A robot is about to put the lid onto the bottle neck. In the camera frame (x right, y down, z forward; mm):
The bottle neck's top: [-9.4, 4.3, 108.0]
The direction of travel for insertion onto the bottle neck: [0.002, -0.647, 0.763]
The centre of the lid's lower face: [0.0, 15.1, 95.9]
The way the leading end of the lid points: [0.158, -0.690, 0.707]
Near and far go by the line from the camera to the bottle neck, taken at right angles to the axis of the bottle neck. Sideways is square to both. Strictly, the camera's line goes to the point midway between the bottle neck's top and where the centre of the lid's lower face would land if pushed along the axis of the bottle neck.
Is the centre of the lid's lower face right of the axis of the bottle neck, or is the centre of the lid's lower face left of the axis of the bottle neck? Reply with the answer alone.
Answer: right
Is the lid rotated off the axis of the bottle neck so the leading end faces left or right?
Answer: right
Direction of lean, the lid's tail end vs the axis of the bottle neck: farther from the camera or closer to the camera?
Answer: farther
